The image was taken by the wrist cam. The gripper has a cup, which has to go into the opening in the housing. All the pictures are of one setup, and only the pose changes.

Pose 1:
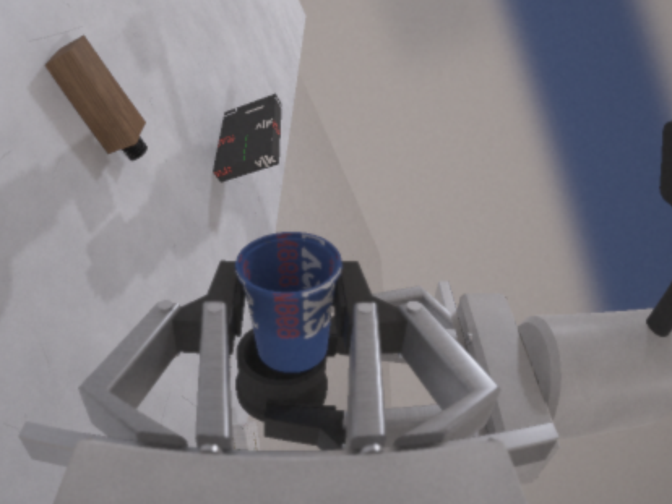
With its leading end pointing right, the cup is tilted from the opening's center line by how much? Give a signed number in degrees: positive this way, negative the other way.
3
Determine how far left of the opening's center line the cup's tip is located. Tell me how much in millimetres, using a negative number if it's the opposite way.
-4.1
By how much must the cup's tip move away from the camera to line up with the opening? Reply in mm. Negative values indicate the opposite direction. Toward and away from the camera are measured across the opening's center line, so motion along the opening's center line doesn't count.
0.8
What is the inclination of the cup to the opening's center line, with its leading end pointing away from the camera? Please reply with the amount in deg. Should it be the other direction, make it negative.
0
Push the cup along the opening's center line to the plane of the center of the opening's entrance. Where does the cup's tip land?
[292, 352]
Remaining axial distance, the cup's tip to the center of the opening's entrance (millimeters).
3.6 mm

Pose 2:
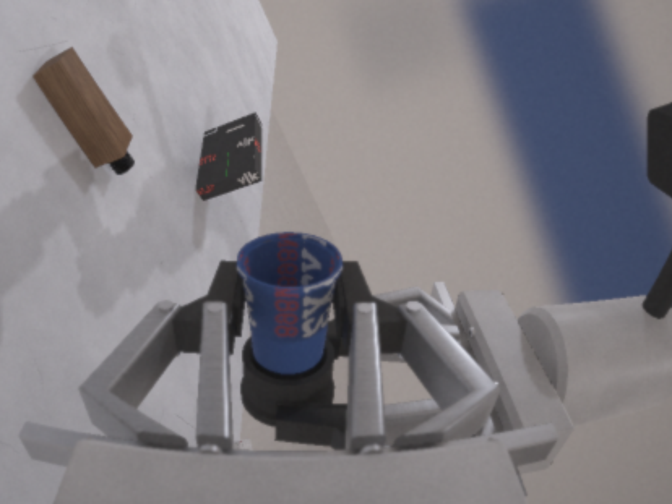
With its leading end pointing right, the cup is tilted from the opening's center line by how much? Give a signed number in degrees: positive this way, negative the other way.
0
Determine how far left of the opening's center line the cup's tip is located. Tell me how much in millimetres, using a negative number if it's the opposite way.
0.1
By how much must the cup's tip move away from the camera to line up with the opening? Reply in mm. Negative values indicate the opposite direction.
0.4
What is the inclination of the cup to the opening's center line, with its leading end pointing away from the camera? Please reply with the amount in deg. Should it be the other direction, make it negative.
0
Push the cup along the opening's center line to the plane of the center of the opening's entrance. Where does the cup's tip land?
[288, 353]
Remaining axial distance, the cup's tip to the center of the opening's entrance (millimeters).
2.1 mm

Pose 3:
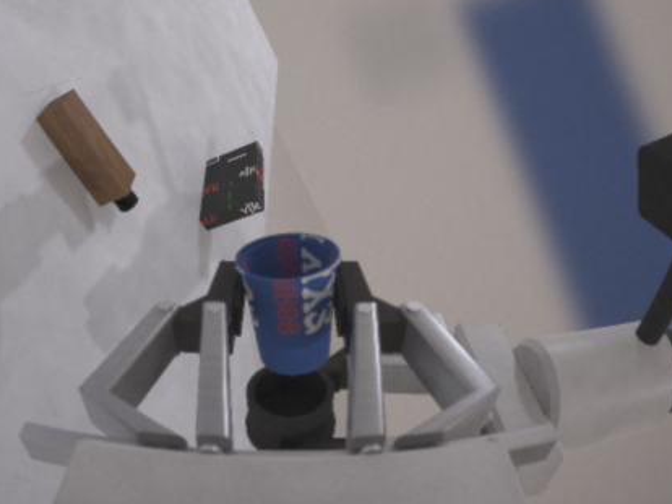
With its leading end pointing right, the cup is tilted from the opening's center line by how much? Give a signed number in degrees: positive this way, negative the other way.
3
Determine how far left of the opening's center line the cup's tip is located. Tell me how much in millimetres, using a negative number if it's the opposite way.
-2.0
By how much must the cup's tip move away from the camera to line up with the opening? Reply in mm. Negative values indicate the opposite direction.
0.7
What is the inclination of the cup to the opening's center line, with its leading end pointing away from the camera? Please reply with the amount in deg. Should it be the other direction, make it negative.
-3
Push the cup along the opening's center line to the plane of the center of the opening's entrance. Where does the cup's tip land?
[295, 390]
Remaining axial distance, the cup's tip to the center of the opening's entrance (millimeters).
21.6 mm
